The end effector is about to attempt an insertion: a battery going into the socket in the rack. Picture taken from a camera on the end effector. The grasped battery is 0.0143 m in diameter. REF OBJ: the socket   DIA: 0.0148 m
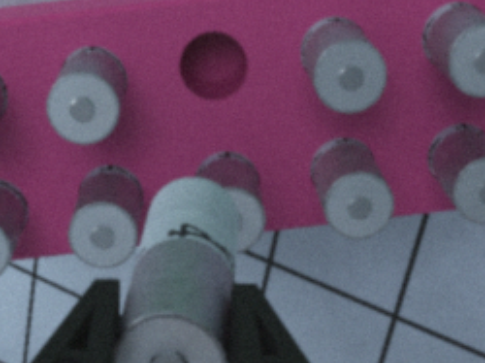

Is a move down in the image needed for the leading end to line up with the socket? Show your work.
Leading end at [193, 219], socket at [213, 66]
Gap along the axis ≈ 81.6 mm
Pushed straight in, it lands at [192, 108]
Its miss has a component of 41.7 px down in the image
Scale that way ≈ 4.6 px/mm
Offset = 41.7 / 4.6 = 9.1 mm
Final answer: no
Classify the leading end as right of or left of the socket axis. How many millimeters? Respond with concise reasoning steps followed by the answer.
Leading end at [193, 219], socket at [213, 66]
Gap along the axis ≈ 81.6 mm
Pushed straight in, it lands at [192, 108]
Its miss has a component of 20.9 px left
Scale that way ≈ 4.58 px/mm
Offset = 20.9 / 4.58 = 4.6 mm
Final answer: 4.6 mm left
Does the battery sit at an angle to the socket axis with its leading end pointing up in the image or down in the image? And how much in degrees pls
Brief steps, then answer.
Leading end at [193, 219]
30 mm back along its center line: [180, 298]
If it were straight, that would be at [194, 286]
The difference has a component of 12.3 px down in the image
At about 6.91 px/mm, that's 12.3 / 6.91 = 1.8 mm
Its rear end leans asin(1.8 / 30) = 3° that way, so its leading end points up in the image
Final answer: 3° up
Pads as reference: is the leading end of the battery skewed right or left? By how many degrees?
3° right
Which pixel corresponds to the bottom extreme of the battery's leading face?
[194, 261]
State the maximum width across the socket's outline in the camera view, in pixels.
69
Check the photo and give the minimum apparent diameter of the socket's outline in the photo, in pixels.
68
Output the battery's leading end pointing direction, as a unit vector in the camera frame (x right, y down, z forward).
[0.05, -0.45, 0.89]
